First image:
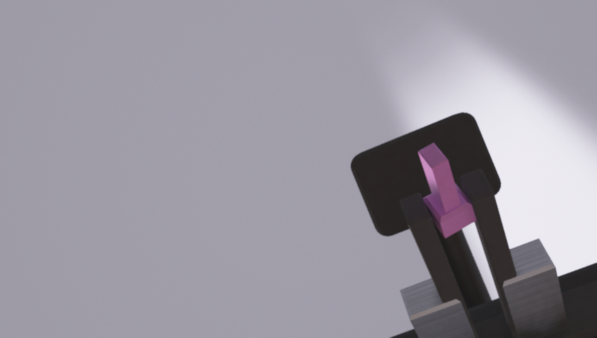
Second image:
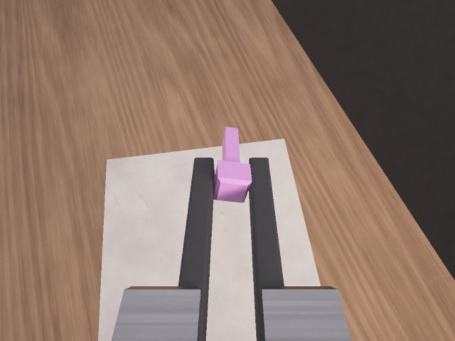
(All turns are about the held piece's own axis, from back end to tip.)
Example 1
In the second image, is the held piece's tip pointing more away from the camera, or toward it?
away

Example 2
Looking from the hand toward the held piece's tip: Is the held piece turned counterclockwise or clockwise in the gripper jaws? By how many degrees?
11° clockwise

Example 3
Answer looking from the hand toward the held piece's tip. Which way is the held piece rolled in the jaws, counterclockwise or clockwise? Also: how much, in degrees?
11° clockwise

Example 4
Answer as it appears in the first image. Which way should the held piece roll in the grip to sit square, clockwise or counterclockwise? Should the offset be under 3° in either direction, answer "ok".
clockwise

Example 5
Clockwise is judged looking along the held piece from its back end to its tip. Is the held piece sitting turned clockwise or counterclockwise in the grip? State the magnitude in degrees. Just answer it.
11° clockwise
